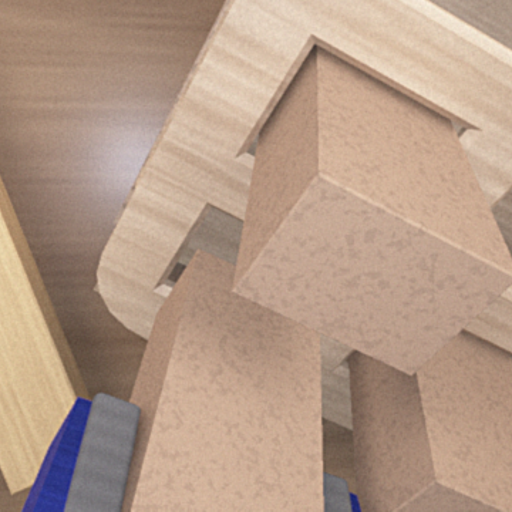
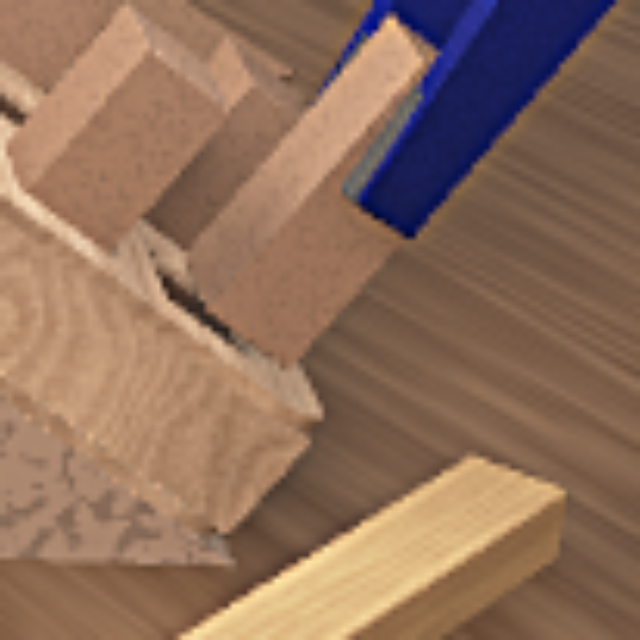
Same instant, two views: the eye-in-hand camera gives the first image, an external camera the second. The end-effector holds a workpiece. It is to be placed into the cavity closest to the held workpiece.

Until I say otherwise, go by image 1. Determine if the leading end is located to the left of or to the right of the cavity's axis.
left
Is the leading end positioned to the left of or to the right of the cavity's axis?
left
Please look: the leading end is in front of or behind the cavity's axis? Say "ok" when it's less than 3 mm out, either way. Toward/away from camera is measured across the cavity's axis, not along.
behind
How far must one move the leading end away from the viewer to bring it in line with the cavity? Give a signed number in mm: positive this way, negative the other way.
-6
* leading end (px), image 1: (236, 308)
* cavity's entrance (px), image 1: (250, 283)
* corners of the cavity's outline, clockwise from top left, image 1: (210, 211), (345, 277), (285, 346), (161, 289)
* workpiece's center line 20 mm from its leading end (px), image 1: (223, 394)
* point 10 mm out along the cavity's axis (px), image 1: (245, 321)
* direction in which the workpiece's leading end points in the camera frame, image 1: [0.10, -0.51, 0.85]
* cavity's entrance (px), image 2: (204, 302)
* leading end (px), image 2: (234, 313)
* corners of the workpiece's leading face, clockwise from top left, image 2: (182, 257), (259, 314), (287, 371), (206, 312)
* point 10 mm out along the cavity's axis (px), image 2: (239, 262)
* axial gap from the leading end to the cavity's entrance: 2 mm
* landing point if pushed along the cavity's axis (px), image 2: (228, 320)
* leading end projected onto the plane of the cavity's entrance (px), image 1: (237, 302)
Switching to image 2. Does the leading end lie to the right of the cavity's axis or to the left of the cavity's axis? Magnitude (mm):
right, 5 mm
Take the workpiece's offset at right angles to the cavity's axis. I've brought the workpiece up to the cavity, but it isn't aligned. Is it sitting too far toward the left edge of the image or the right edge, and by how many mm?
The right edge, 5 mm
